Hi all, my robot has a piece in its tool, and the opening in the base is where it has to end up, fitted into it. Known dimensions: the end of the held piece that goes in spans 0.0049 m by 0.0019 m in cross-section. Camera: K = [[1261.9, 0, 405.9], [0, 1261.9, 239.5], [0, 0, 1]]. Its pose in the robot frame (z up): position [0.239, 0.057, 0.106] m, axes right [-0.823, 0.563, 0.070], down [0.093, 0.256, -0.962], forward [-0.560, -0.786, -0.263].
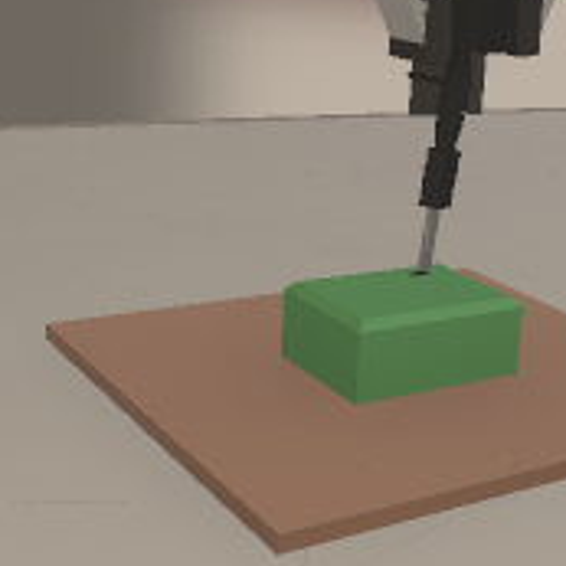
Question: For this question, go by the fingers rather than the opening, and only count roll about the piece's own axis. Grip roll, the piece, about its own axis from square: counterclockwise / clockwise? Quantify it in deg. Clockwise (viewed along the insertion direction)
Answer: Can't tell exactly from this view: probably between 31° clockwise and 42° counterclockwise. I'd look again from closer, or from another side.
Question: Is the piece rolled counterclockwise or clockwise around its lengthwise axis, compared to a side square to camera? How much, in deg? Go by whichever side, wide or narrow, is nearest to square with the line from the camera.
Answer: Unclear from this view: probably between 71° clockwise and 2° counterclockwise. A closer look or another angle would help.
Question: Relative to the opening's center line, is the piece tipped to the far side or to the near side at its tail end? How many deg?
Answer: Far side, 2°
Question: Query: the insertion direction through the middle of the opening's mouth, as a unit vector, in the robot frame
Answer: [0.00, 0.00, -1.00]
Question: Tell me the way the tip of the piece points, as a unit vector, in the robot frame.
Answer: [0.10, -0.02, -0.99]
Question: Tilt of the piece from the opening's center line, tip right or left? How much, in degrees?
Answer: Left, 5°
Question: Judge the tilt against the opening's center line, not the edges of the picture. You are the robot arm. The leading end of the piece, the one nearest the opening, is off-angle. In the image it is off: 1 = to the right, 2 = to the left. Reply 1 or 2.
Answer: 2
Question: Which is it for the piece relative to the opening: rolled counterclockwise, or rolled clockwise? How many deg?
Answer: Unclear from this view: probably between 11° counterclockwise and 84° counterclockwise. I'd look again from closer, or from another side.
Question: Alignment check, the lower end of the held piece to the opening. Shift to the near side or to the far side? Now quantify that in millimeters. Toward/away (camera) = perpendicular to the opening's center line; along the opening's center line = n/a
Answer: Unclear from this view: somewhere between 7 mm to the near side and 4 mm to the far side. A closer look or another angle would help.
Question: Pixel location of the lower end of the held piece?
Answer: (423, 270)
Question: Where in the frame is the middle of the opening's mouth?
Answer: (418, 273)
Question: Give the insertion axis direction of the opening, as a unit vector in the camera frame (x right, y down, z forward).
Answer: [-0.07, 0.96, 0.26]
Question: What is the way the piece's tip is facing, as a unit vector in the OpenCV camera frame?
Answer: [-0.16, 0.96, 0.23]
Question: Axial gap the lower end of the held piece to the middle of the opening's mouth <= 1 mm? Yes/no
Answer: Yes
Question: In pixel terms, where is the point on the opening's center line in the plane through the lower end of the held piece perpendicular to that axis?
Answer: (418, 271)
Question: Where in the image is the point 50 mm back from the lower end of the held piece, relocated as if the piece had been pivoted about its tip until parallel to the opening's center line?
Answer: (440, 55)
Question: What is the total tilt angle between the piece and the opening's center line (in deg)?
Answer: 6°
